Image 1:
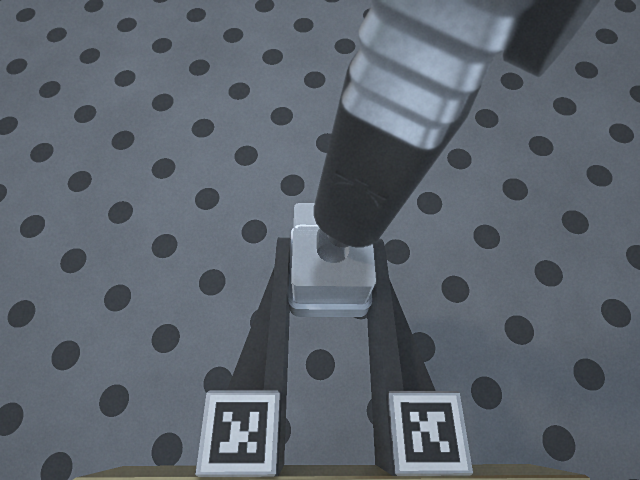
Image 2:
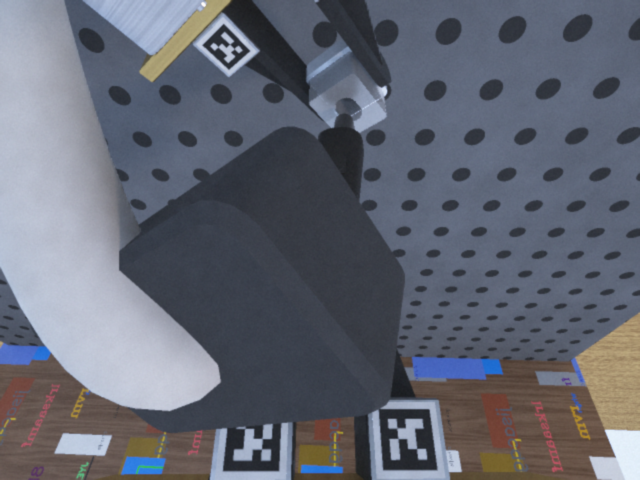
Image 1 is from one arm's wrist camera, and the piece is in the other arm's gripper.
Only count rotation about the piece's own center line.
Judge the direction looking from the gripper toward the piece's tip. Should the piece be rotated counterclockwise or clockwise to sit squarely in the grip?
clockwise

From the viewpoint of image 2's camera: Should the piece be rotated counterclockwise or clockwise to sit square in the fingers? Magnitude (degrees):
13.6° clockwise

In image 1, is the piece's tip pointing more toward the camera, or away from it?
away
